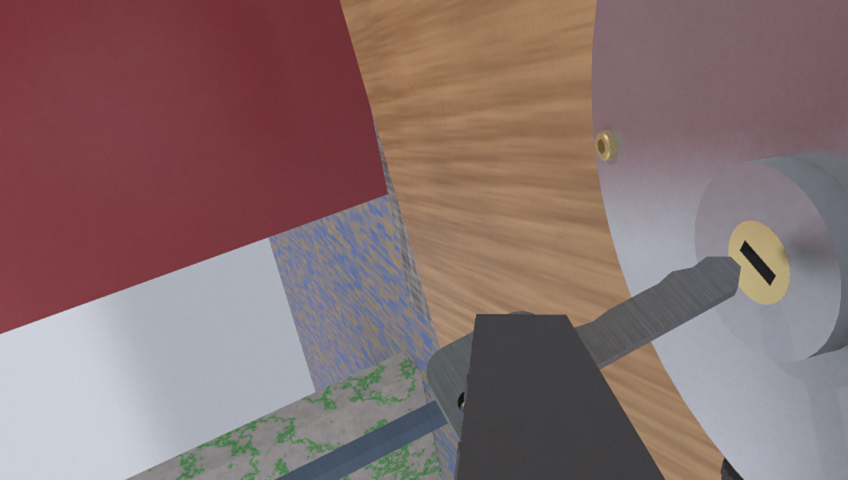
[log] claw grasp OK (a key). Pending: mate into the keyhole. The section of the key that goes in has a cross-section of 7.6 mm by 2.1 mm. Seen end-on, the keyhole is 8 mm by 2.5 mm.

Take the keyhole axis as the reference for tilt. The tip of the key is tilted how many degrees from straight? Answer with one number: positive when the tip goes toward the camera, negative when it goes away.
+3°
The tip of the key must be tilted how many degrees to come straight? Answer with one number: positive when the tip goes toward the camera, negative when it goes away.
-3°
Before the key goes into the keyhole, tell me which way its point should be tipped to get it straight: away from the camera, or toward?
Away
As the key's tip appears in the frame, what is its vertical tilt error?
Tip tilted up
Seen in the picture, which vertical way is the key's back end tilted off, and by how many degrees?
Down, 13°
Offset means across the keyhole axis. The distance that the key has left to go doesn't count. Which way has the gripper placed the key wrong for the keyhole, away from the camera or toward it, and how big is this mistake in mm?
Toward the camera, 1.1 mm.
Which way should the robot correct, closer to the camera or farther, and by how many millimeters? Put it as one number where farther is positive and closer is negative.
+1.1 mm
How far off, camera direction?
1.1 mm too close to the camera.
